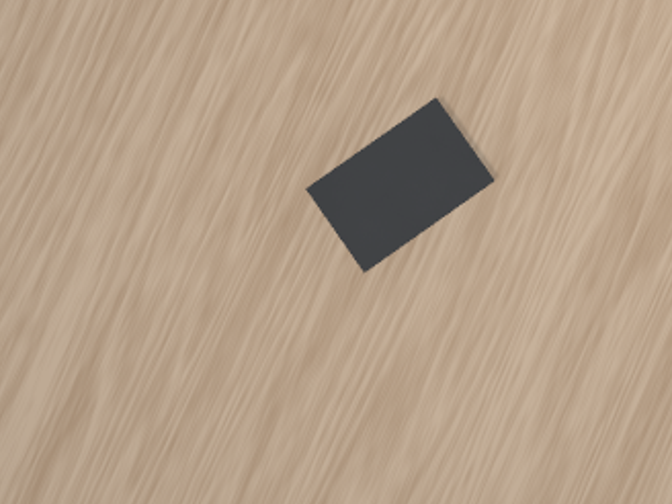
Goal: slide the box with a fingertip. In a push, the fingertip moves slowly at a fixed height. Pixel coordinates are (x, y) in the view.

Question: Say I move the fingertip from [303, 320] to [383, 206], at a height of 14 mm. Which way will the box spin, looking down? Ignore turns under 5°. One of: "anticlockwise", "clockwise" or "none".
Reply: none
